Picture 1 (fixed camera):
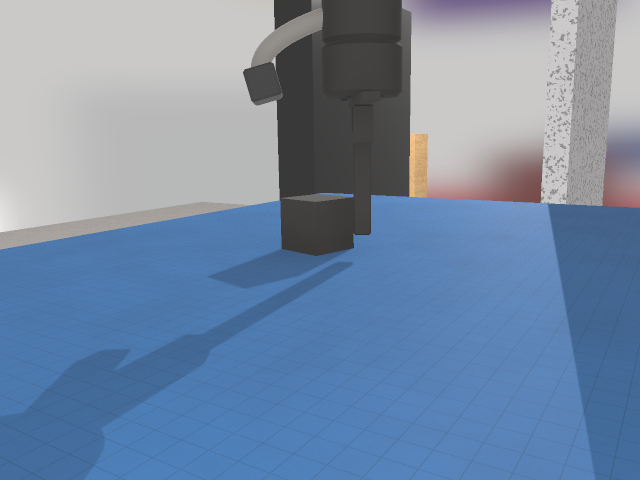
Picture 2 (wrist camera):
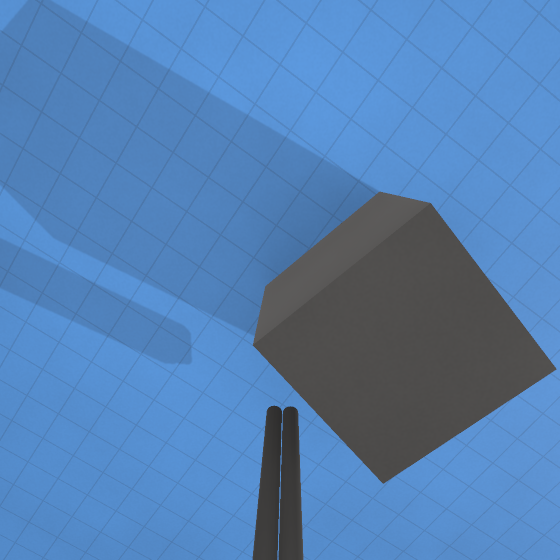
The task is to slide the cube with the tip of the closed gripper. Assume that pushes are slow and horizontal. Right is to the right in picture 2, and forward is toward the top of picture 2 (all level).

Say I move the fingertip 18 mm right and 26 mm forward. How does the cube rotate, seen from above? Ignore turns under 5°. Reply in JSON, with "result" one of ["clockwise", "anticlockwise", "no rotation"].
{"result": "no rotation"}

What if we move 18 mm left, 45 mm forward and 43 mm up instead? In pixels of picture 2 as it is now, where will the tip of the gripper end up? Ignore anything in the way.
(154, 333)

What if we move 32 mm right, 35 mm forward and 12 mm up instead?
(421, 323)
